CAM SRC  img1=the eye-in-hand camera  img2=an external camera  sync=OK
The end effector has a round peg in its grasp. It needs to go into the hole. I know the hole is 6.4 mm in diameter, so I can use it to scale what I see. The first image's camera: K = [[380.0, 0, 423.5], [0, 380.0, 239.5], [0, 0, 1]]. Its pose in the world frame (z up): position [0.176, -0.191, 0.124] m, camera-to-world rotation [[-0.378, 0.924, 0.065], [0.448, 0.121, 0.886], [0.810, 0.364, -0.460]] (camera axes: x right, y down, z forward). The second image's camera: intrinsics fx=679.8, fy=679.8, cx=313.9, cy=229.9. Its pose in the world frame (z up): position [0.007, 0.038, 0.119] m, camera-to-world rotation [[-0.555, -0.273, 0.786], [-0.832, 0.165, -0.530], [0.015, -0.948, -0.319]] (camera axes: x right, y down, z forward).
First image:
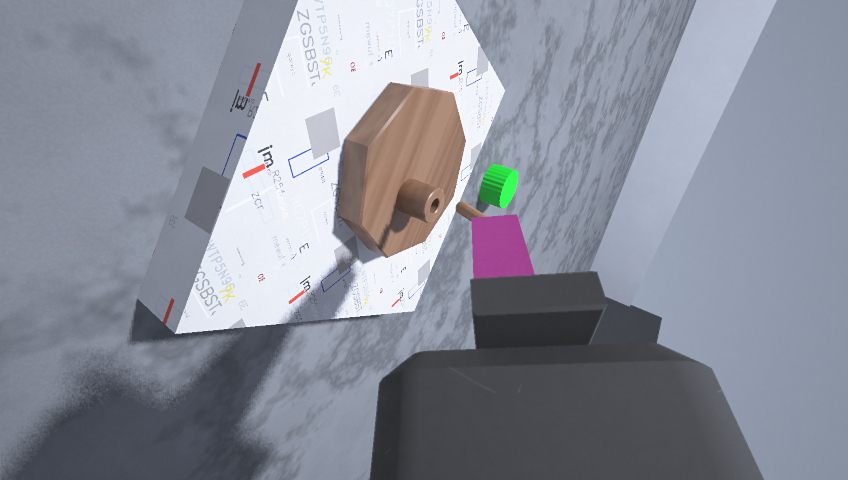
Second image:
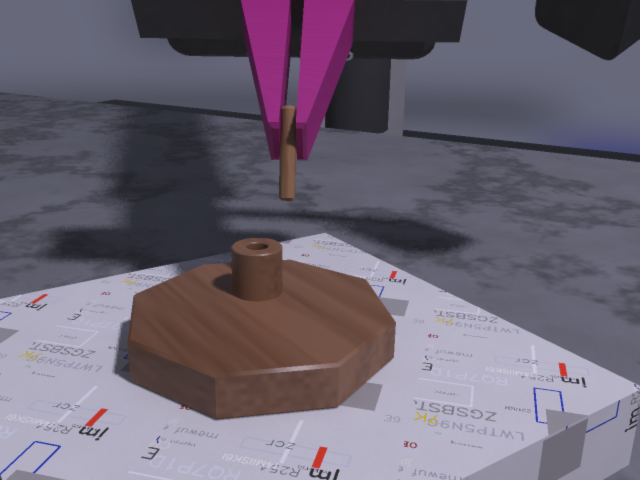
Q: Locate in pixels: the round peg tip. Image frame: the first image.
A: (458, 205)
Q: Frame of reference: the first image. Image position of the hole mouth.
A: (435, 206)
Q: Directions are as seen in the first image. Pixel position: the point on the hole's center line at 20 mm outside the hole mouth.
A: (477, 223)
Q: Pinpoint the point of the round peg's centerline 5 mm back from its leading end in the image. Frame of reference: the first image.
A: (468, 211)
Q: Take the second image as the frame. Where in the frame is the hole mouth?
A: (257, 245)
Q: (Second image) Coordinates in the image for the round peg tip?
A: (286, 200)
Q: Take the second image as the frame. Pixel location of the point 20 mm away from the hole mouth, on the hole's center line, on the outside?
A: (256, 179)
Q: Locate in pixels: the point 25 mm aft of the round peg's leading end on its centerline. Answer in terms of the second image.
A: (289, 113)
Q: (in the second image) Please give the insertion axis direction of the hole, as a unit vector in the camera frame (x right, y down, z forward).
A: [-0.01, 0.95, 0.32]
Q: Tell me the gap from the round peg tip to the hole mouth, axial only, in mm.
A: 13 mm
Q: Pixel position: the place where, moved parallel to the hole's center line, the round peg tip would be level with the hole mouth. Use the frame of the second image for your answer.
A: (286, 244)
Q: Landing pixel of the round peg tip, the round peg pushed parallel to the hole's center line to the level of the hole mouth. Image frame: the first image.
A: (429, 194)
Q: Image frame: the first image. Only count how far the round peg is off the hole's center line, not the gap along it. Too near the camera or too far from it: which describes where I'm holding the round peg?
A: Too near the camera.
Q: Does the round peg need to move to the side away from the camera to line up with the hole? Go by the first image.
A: Yes
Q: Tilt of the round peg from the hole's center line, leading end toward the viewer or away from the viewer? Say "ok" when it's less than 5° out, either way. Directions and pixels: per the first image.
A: Away
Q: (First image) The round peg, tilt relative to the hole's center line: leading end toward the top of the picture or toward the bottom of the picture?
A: Up
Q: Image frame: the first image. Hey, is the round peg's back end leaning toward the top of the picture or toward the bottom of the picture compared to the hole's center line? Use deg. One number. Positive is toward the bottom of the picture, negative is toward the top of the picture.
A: 10.7
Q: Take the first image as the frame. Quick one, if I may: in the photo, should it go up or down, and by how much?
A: Down, 4 mm
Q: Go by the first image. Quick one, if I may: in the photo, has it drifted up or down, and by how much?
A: Up, 4 mm
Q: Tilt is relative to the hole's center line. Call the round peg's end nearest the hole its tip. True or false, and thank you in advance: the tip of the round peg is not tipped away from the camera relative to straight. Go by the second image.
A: True
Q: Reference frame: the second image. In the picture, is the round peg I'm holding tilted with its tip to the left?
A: Yes
